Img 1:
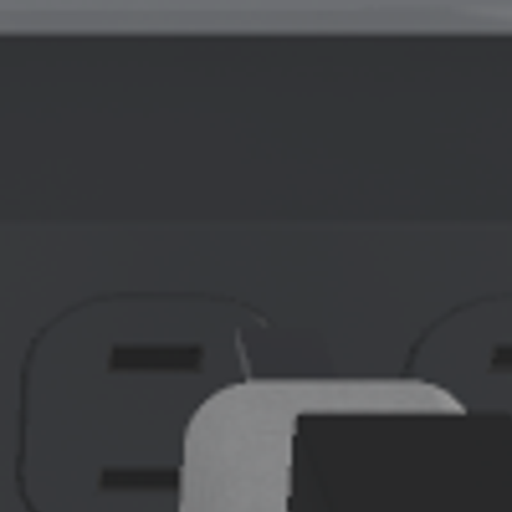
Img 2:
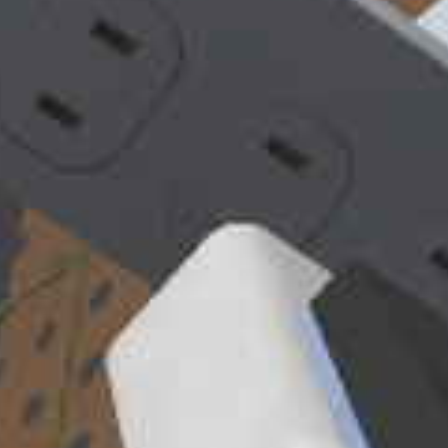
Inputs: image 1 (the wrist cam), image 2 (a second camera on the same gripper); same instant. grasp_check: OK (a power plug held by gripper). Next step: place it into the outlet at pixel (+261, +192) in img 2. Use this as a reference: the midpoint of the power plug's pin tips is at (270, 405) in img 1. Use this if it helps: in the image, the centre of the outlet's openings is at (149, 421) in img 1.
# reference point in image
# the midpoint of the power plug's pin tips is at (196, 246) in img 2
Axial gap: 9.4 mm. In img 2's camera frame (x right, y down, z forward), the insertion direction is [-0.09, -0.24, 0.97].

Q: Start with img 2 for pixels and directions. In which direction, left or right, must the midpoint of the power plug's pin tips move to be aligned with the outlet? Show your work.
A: Tip at (196, 246), outlet at (261, 192)
Gap along the axis ≈ 9.4 mm
Pushed straight in, it lands at (178, 218)
Its miss has a component of 81.4 px left
Scale that way ≈ 7.0 px/mm
Offset = 81.4 / 7.0 = 11.6 mm
Answer: right
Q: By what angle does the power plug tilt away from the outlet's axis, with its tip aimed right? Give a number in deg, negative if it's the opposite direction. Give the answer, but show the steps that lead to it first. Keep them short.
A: Tip at (196, 246)
30 mm back along its center line: (239, 379)
If it were straight, that would be at (263, 350)
The difference has a component of 21.3 px left
At about 8.28 px/mm, that's 21.3 / 8.28 = 2.6 mm
Its tail end leans asin(2.6 / 30) = 5° that way, so its tip points right
Answer: 5
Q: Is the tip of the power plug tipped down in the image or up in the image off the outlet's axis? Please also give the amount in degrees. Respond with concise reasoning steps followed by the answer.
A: Tip at (196, 246)
30 mm back along its center line: (239, 379)
If it were straight, that would be at (263, 350)
The difference has a component of 28.8 px down in the image
At about 7.72 px/mm, that's 28.8 / 7.72 = 3.7 mm
Its tail end leans asin(3.7 / 30) = 7° that way, so its tip points up in the image
Answer: up, 7 degrees
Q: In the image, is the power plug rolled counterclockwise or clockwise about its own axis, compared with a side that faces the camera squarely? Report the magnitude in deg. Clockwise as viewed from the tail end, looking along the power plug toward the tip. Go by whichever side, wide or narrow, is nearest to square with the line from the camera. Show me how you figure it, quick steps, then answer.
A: Across its tip, its midline runs from (163, 283) to (230, 208)
Square to the camera, that would run from (145, 261) to (247, 231)
So it's rolled about 35° counterclockwise
Answer: counterclockwise, 35 degrees
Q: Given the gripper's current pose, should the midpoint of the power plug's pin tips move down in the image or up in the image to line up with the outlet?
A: up
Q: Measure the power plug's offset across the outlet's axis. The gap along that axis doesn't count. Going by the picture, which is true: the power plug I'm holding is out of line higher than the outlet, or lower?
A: lower
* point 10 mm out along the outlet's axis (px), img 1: (165, 505)
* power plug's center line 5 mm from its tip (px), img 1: (282, 439)
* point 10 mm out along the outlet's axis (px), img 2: (283, 220)
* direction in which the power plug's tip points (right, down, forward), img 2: [0.00, -0.36, 0.93]
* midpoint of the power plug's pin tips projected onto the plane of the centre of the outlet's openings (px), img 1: (251, 328)
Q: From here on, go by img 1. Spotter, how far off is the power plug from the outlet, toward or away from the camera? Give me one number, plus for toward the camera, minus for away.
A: +7.5 mm
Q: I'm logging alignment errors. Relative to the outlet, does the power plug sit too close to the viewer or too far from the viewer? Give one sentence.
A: It sits too close to the viewer.
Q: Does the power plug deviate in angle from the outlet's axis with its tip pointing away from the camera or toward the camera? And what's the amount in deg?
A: away, 8 degrees
